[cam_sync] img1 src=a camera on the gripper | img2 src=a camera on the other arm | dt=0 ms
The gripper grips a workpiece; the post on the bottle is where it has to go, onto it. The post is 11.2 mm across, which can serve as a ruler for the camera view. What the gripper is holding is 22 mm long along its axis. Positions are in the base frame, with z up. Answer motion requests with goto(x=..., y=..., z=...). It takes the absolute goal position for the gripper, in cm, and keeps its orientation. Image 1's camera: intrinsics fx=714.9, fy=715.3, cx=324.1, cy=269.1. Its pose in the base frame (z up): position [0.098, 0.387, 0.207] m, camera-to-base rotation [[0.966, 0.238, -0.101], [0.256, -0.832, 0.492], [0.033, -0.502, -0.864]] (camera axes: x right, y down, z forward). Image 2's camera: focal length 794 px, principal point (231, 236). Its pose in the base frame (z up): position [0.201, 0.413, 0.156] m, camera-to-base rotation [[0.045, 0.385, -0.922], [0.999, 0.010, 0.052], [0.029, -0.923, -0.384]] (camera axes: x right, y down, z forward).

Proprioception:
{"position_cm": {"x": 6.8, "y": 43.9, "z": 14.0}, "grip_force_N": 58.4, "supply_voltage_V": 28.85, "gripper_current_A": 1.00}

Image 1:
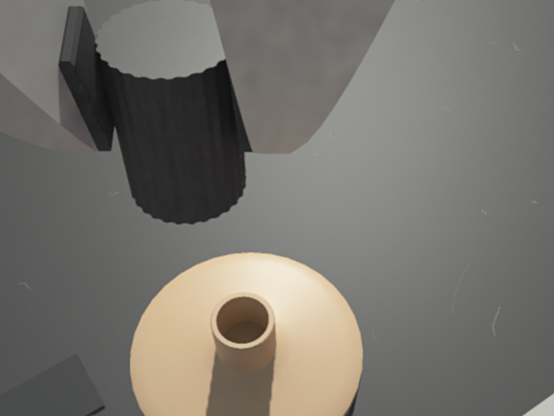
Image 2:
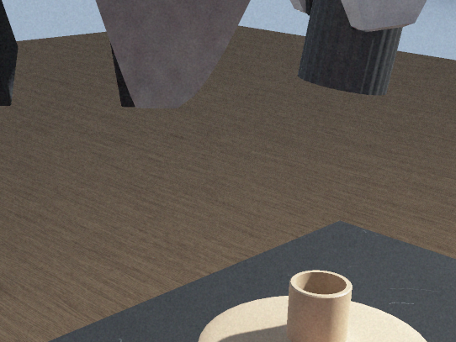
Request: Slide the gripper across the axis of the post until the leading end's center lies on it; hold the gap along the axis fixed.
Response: goto(x=7.4, y=43.7, z=14.0)
